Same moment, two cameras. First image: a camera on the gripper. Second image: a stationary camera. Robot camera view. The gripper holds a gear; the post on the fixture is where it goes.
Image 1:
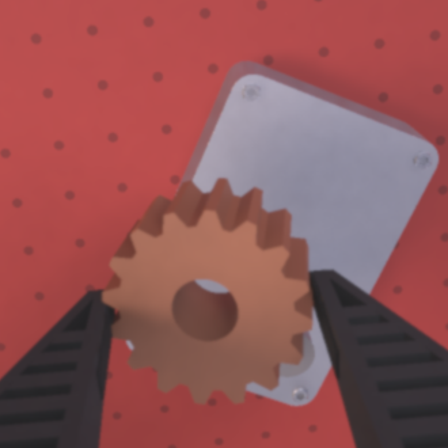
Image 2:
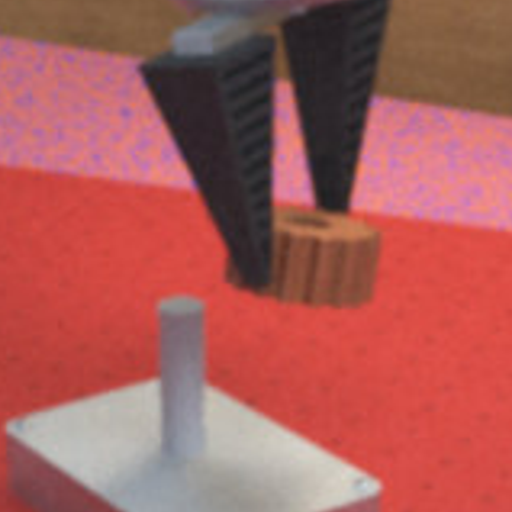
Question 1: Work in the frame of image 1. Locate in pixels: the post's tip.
(288, 354)
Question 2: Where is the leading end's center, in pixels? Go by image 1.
(217, 265)
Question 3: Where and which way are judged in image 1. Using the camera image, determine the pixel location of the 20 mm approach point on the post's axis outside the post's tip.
(304, 416)
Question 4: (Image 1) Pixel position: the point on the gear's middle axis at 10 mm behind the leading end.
(211, 287)
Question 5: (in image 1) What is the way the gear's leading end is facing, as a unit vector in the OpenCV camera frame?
[0.17, -0.19, 0.97]
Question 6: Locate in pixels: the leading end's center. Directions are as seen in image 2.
(297, 288)
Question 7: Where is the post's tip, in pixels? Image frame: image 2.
(181, 305)
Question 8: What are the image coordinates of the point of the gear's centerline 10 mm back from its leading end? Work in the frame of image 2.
(302, 253)
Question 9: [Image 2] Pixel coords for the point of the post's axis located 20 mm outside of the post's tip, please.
(180, 237)
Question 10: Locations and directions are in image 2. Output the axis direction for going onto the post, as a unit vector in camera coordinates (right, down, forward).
[0.04, 0.93, 0.38]
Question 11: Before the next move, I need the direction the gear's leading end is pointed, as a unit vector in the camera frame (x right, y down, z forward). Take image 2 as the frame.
[-0.12, 0.96, 0.26]
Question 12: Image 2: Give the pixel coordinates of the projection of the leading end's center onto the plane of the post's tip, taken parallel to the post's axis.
(297, 303)
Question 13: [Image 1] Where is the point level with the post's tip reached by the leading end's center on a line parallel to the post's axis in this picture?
(216, 256)
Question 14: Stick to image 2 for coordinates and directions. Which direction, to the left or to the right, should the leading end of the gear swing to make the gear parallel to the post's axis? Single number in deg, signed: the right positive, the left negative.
8
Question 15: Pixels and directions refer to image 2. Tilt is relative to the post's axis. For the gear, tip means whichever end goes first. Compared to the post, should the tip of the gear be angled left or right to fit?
Right.
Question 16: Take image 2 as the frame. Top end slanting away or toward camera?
away
